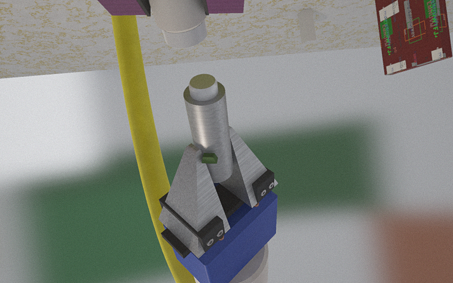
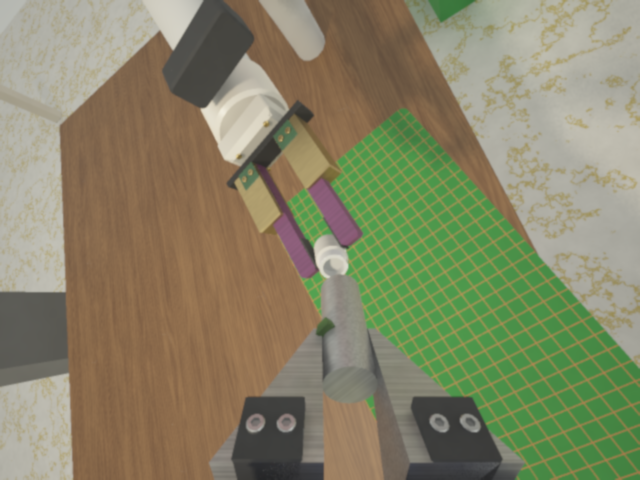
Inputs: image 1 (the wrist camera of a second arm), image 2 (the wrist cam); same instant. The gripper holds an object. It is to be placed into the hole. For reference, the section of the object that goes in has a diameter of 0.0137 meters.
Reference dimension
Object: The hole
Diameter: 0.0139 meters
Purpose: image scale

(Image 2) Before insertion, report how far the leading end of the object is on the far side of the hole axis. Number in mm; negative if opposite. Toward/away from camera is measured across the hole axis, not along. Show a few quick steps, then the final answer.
Image 2: tip at (339, 283), hole at (333, 267)
Image 1: tip at (202, 81), hole at (186, 36)
Let g be the gap along the axis, d the offset away from image 2's camera, and s the offset to the right in image 2
s ≈ 0.8 mm
In image 2 it looks 9.3 mm out along the axis: 0.55 g + 0.84 d = 9.3
In image 1 it looks 21.1 mm out along the axis: 0.86 g - 0.48 d - 0.17 s = 21.1
Solving: g = 22.6 mm, d = -3.7 mm
So: -3.7
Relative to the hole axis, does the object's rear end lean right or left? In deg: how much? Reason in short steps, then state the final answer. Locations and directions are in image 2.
Tip at (339, 283)
50 mm back along its center line: (346, 353)
If it were straight, that would be at (357, 353)
The difference has a component of 10.3 px left
At about 2.43 px/mm, that's 10.3 / 2.43 = 4.2 mm
Its rear end leans asin(4.2 / 50) = 5° that way, so its tip points right
So: Left, 5°
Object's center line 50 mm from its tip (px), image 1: (213, 152)
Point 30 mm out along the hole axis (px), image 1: (200, 90)
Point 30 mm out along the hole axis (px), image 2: (341, 296)
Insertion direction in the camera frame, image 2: [-0.09, -0.47, 0.88]
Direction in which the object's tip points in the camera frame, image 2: [0.00, -0.47, 0.88]
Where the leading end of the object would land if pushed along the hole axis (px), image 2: (333, 262)
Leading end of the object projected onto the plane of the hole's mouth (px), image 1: (192, 39)
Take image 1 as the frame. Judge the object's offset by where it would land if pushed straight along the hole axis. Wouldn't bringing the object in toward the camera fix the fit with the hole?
No
